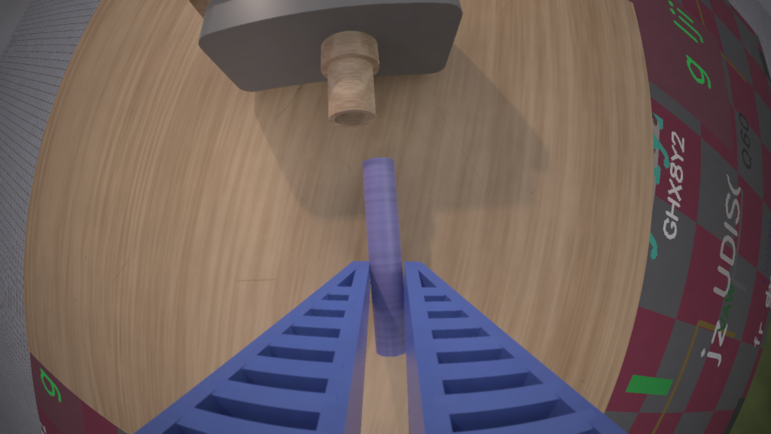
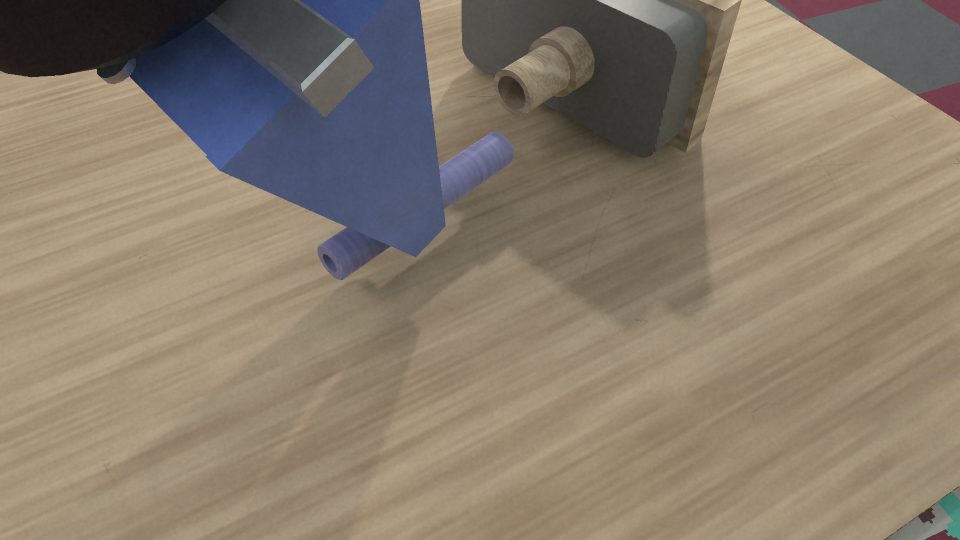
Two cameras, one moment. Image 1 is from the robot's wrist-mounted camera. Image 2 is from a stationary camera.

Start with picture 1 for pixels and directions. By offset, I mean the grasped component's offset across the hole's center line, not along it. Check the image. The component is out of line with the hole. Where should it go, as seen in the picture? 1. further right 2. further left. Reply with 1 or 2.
2
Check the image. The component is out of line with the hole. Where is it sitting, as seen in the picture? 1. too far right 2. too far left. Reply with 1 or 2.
1
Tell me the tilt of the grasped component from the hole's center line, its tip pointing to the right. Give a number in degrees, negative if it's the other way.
0
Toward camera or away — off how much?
8.4 mm away from the camera.
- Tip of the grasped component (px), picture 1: [378, 161]
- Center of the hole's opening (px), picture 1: [352, 119]
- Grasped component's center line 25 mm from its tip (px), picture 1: [384, 246]
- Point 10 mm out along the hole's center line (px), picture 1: [354, 153]
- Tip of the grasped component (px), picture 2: [500, 148]
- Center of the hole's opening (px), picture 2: [511, 93]
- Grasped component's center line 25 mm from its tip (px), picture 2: [431, 194]
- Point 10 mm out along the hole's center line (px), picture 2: [485, 109]
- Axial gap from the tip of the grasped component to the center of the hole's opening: 10.7 mm
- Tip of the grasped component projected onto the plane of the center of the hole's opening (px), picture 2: [527, 129]
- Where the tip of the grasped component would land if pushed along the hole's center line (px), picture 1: [375, 127]
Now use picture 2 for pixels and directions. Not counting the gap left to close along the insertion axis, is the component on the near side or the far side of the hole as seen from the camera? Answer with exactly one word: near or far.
far
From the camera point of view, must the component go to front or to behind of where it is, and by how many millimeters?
To front, 2.5 mm
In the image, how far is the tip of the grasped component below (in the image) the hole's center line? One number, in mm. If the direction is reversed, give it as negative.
10.4
